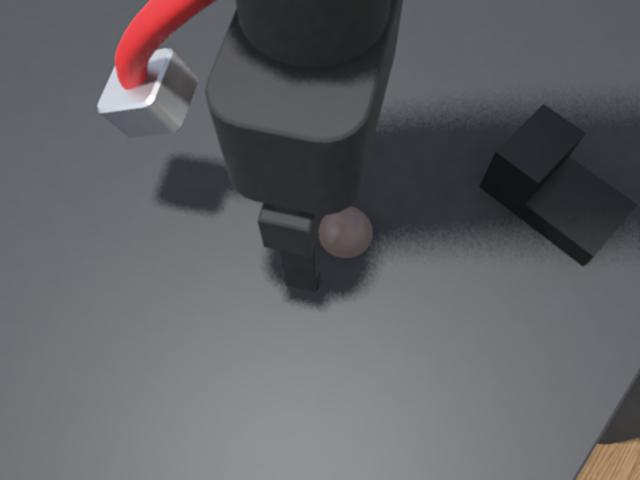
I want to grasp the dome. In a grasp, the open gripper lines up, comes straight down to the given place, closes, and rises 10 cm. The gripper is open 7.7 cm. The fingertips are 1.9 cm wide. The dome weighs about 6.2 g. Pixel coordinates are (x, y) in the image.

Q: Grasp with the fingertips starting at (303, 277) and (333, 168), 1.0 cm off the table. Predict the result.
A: It slips out of the fingers as they lift.
